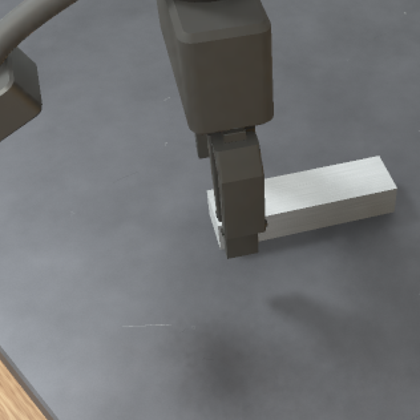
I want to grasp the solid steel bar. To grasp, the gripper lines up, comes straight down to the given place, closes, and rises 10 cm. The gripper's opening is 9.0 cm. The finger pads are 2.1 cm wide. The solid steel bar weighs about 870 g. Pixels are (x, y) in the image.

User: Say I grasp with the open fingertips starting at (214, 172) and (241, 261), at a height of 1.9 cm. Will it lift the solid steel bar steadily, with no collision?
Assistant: No.
